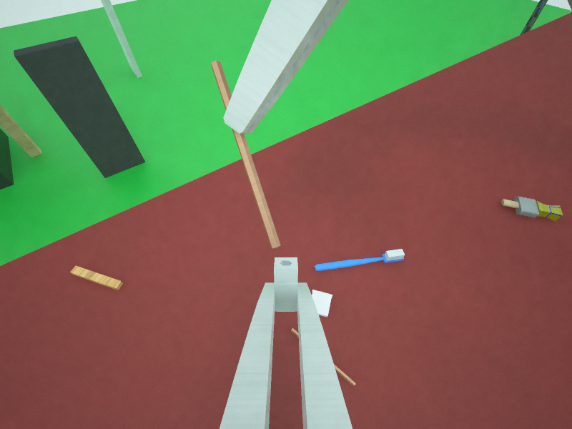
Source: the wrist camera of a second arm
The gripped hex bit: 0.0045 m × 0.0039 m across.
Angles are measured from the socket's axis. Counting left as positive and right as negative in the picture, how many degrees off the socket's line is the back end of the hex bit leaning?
18°

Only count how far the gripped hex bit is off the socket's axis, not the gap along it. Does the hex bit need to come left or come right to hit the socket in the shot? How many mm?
Right, 4 mm

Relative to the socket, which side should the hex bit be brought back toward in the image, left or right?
Right

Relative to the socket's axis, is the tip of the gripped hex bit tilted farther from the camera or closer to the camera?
closer

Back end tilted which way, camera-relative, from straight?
Away from the camera.

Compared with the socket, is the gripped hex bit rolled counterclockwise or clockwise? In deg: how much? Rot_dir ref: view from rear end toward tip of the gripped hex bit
Unclear from this view: probably between 43° clockwise and 2° counterclockwise. A closer look or another angle would help.
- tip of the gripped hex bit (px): [276, 247]
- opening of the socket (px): [286, 262]
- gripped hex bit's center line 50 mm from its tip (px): [239, 136]
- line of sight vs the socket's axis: 59°
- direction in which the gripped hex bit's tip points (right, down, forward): [0.31, 0.95, 0.04]
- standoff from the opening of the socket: 8 mm
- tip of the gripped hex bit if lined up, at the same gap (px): [286, 247]
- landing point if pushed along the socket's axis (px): [276, 262]
